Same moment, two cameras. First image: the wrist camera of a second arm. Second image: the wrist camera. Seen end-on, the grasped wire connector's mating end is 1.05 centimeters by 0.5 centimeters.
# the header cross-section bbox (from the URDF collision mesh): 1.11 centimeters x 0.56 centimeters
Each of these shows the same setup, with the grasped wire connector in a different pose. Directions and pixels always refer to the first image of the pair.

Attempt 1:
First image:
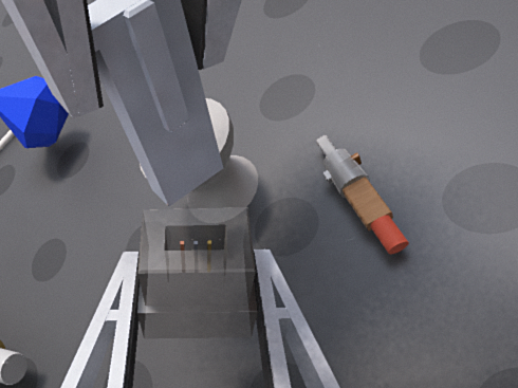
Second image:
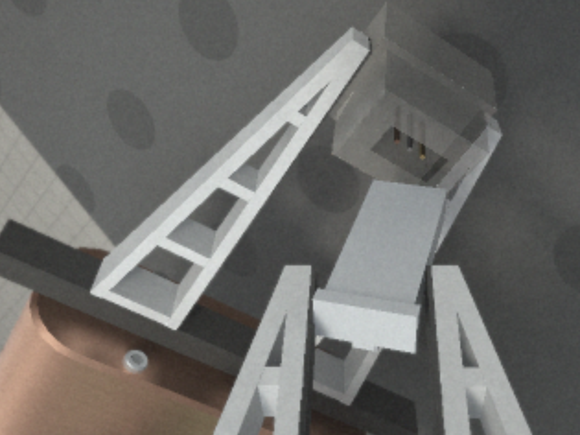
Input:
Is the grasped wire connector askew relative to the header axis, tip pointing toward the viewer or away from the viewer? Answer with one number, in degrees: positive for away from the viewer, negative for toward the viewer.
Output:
0

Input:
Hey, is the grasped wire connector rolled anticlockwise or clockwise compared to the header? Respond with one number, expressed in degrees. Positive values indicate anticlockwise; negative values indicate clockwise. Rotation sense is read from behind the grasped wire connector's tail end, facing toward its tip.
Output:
35

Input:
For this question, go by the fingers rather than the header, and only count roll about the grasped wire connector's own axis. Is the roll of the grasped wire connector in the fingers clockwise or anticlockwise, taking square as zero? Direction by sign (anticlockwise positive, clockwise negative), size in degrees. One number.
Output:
-1
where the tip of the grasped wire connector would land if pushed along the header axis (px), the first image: (189, 231)
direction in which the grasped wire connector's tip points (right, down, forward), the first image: [0.26, 0.56, 0.79]

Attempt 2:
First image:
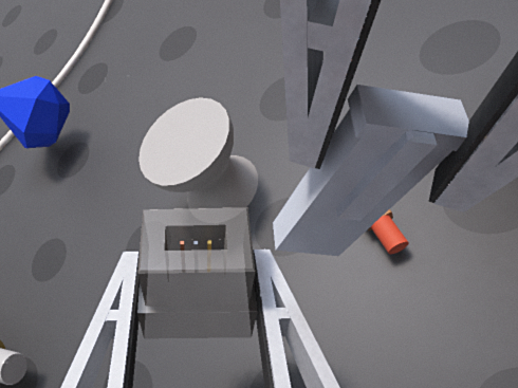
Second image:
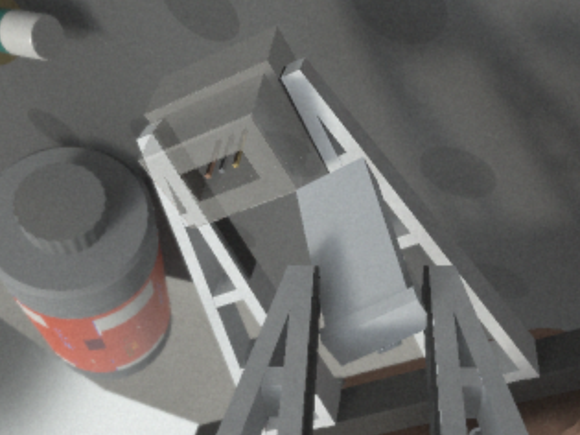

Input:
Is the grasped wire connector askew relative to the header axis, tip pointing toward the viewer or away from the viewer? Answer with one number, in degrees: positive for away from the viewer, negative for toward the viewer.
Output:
6

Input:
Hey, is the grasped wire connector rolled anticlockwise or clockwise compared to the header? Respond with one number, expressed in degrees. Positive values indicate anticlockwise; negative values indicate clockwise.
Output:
0

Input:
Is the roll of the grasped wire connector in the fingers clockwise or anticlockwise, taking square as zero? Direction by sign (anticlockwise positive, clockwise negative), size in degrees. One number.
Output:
24
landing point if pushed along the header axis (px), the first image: (298, 258)
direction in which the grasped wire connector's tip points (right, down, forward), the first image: [-0.16, 0.45, 0.88]

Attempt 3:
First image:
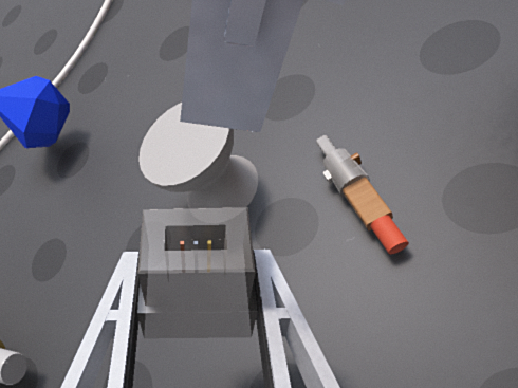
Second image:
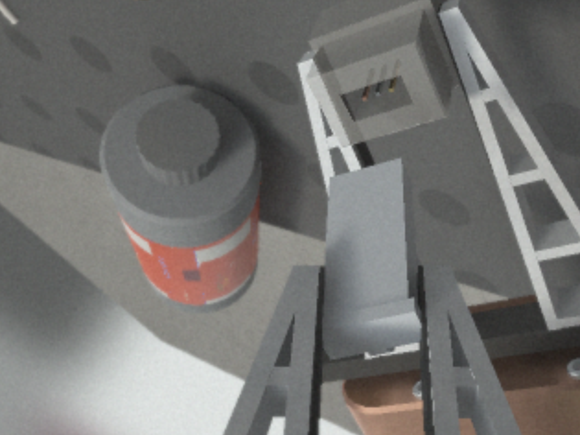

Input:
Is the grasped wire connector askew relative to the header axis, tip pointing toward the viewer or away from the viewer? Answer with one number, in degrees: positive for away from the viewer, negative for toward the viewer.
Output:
5

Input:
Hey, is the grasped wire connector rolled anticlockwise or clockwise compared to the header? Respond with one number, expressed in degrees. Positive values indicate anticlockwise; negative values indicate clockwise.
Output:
-5

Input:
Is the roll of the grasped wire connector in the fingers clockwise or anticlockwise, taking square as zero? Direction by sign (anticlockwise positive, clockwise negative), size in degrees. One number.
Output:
19
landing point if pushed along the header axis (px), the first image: (215, 231)
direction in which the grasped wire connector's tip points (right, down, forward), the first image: [-0.08, 0.50, 0.86]

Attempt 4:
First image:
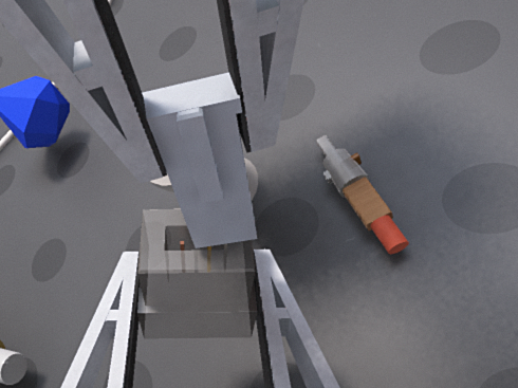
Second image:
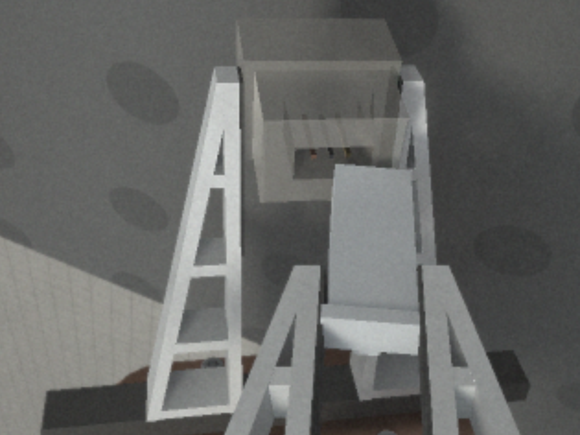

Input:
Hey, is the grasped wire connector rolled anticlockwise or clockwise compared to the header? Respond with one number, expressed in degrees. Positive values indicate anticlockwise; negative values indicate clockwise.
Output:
1

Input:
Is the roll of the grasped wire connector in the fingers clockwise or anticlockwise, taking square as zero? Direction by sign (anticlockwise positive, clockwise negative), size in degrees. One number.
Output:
-7
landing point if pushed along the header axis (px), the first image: (224, 241)
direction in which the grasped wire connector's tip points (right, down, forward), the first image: [0.24, 0.56, 0.79]

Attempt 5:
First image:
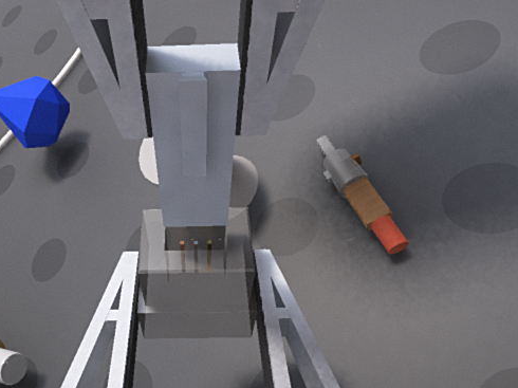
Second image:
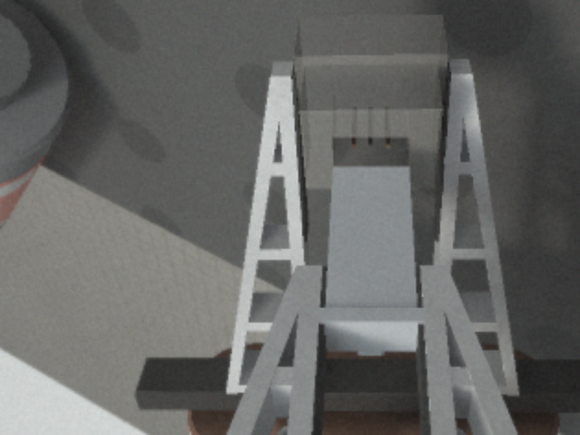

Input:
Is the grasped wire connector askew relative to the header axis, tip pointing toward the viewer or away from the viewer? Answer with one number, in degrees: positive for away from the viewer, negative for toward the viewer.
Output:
0

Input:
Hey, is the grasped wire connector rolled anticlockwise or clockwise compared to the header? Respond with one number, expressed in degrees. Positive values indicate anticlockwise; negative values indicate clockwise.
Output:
0

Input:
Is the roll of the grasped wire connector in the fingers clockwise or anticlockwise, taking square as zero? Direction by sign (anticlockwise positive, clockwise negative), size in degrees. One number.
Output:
0
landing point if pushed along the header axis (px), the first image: (195, 237)
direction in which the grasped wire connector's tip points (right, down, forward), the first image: [0.04, 0.58, 0.82]
